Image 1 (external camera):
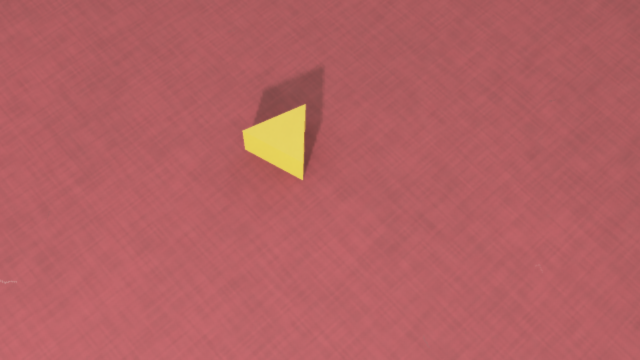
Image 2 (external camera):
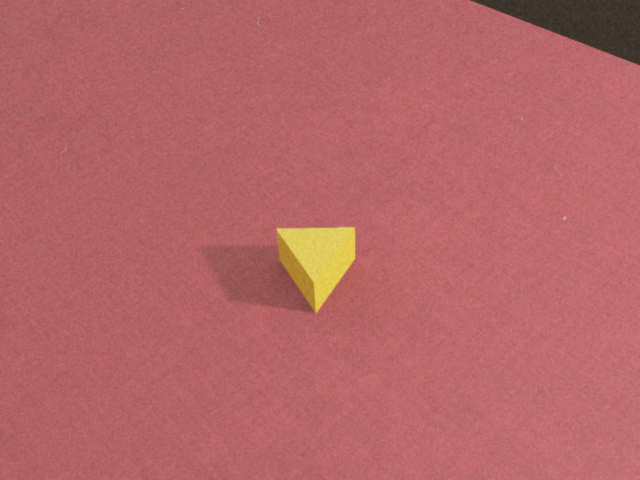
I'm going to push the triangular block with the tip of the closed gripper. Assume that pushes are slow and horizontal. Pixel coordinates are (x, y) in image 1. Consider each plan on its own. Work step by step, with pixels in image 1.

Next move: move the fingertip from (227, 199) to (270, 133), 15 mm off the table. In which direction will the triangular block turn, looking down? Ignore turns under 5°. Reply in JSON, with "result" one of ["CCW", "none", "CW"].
Center of mass: (284, 141)
Looking along the push, its line passes 8 mm left of the center of mass.
Pushing on the left turns it clockwise.
Answer: {"result": "CW"}

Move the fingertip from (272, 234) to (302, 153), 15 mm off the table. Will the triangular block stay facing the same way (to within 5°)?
Center of mass: (284, 141)
Looking along the push, its line passes 13 mm right of the center of mass.
Pushing on the right turns it counterclockwise.
Answer: No.

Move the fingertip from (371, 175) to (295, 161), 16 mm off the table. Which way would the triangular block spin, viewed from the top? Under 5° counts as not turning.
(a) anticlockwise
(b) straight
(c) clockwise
Center of mass: (284, 141)
Looking along the push, its line passes 13 mm left of the center of mass.
Pushing on the left turns it clockwise.
Answer: c
